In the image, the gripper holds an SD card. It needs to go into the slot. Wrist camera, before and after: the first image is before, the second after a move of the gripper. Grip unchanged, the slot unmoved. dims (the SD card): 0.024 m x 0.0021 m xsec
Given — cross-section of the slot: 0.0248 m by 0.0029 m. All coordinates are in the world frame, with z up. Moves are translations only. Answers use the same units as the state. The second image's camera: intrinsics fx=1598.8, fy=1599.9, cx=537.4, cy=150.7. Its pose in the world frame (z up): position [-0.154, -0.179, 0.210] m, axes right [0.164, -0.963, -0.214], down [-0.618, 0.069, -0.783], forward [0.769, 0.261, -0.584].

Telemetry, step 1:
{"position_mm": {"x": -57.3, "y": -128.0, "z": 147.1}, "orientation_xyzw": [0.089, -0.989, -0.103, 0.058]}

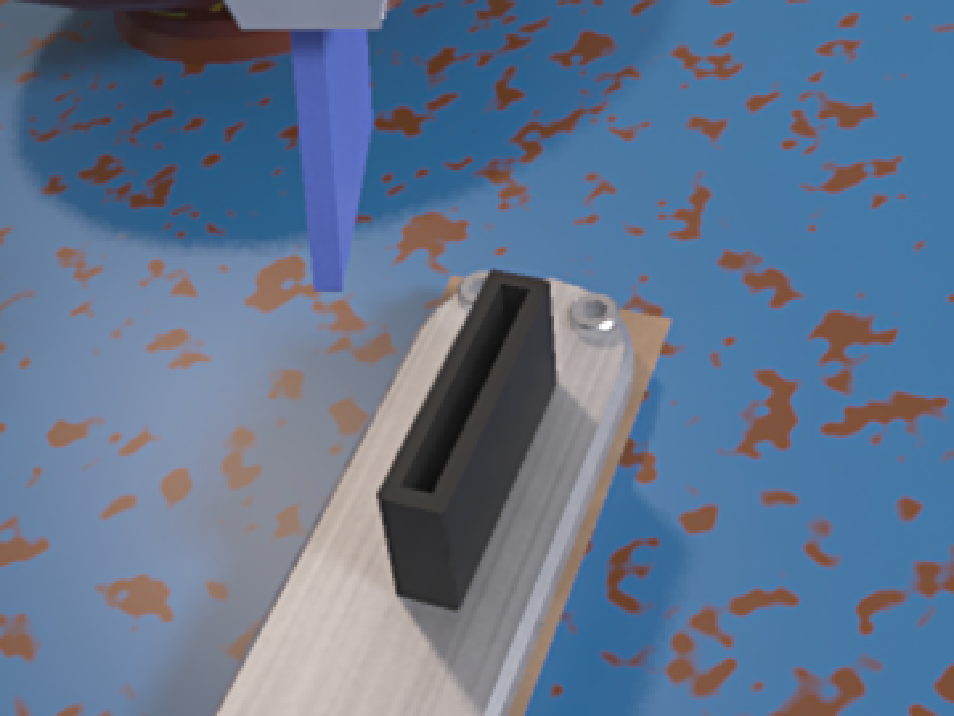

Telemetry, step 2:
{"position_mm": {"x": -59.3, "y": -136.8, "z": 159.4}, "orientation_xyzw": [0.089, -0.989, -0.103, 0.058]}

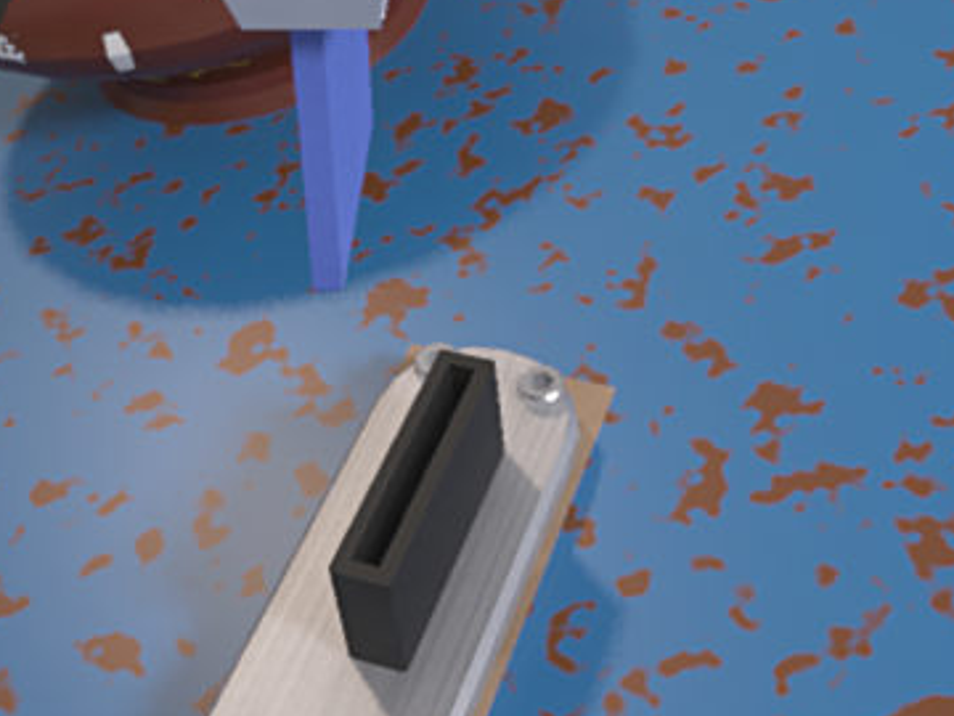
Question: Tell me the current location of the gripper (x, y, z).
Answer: {"x": -59.3, "y": -136.8, "z": 159.4}
